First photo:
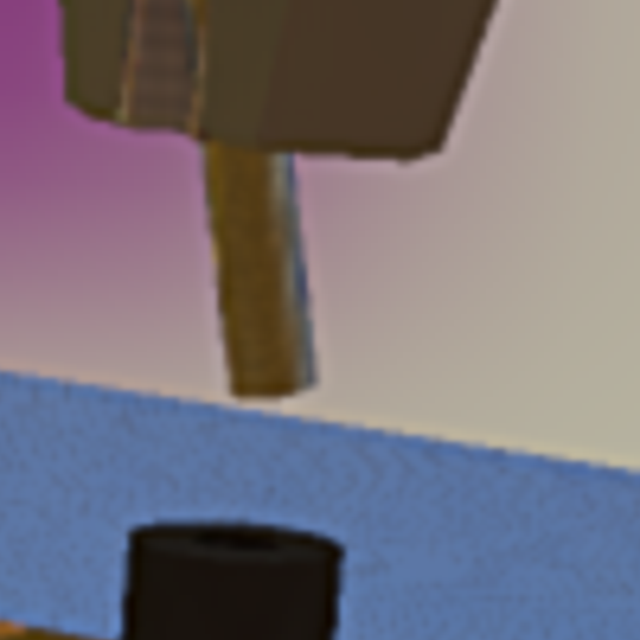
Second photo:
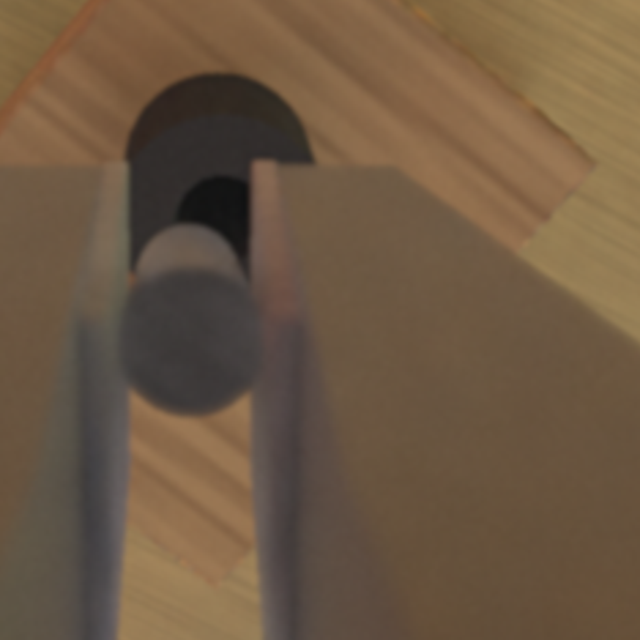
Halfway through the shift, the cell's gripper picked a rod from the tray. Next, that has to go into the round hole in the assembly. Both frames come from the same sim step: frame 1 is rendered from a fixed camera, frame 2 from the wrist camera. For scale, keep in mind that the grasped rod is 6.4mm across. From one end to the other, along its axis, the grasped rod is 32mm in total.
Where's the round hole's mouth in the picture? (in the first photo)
(236, 540)
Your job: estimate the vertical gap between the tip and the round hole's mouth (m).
0.0117 m
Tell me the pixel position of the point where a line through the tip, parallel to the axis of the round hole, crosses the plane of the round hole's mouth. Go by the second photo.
(187, 220)
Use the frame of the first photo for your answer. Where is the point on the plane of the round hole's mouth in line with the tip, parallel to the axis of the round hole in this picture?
(259, 546)
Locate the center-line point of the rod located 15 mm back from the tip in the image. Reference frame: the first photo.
(249, 182)
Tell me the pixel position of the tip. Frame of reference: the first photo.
(273, 385)
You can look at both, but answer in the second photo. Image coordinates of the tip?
(187, 274)
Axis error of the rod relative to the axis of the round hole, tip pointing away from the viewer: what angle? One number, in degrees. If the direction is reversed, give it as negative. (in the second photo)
+14
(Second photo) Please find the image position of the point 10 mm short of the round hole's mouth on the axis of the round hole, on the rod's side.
(225, 265)
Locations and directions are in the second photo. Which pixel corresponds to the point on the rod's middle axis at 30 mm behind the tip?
(190, 336)
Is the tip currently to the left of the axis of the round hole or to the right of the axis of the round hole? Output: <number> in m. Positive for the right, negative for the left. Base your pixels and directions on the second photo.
-0.0025
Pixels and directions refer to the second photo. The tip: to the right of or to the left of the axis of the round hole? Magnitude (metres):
Left, 0.0025 m
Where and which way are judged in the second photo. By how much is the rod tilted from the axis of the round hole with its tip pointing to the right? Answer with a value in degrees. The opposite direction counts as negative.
-1
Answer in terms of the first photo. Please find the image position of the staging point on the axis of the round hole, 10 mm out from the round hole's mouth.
(247, 403)
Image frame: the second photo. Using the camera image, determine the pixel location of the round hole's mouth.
(222, 219)
